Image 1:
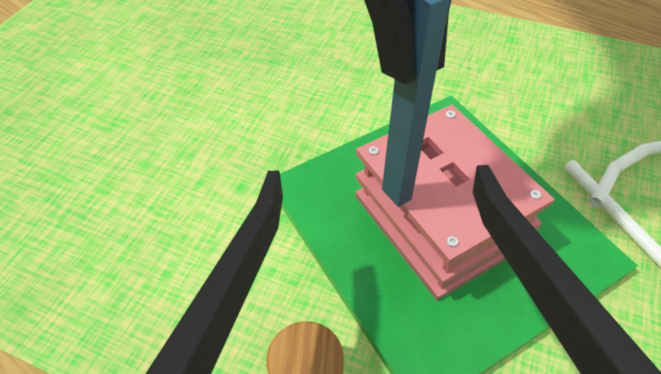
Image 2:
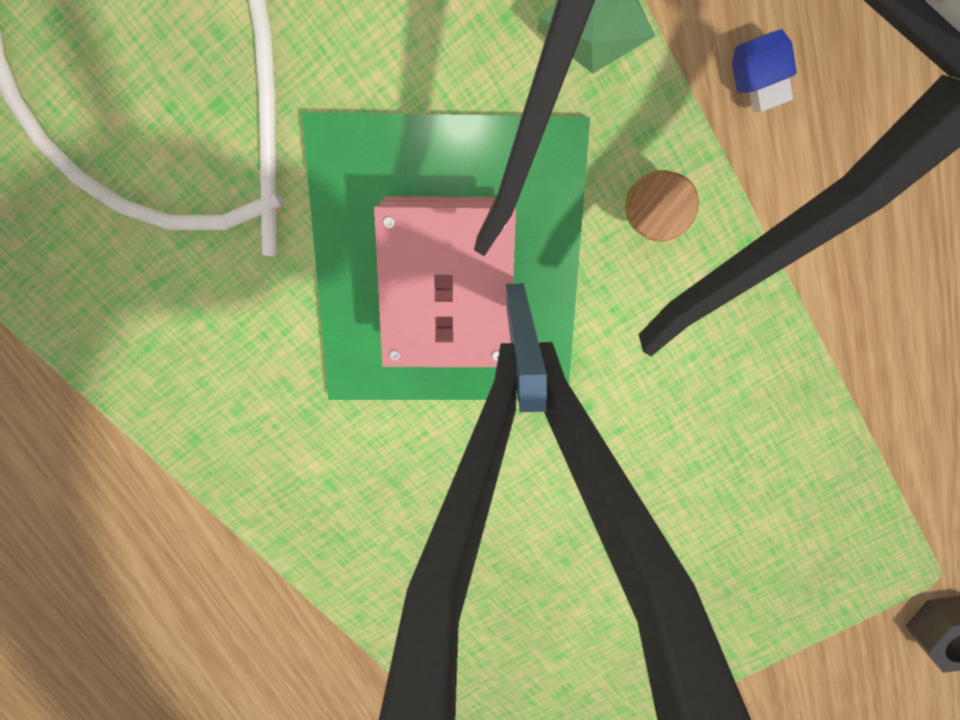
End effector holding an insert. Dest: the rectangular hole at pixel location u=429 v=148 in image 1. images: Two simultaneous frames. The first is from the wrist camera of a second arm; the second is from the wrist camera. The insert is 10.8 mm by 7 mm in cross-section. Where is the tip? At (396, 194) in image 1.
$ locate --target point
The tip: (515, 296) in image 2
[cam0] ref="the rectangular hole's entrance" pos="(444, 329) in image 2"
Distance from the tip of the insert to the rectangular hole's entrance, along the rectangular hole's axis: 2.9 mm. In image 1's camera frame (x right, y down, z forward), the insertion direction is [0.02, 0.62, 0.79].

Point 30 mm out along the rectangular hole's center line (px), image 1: (439, 97)
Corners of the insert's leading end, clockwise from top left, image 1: (381, 189), (395, 182), (411, 199), (397, 207)
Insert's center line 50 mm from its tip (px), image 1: (411, 101)
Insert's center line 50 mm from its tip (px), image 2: (523, 340)
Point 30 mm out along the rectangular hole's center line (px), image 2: (441, 356)
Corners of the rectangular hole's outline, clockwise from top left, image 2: (434, 316), (453, 316), (453, 342), (435, 342)
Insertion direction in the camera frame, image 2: [-0.03, -0.38, 0.92]
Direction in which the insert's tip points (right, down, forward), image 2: [0.00, -0.39, 0.92]
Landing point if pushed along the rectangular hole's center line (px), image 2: (514, 294)
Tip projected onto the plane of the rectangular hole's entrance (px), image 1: (396, 198)
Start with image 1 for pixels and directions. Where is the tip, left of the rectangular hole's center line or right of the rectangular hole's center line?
Left
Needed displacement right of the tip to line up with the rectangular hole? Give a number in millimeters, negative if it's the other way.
+11
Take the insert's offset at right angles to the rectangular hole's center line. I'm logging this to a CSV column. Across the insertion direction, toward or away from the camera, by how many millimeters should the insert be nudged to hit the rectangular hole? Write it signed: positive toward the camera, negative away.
-31
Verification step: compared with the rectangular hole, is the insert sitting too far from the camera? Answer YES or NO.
NO
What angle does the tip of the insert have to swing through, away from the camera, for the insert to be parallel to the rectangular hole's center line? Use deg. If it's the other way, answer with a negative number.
+1
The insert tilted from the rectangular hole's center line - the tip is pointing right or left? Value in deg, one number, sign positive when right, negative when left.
-1
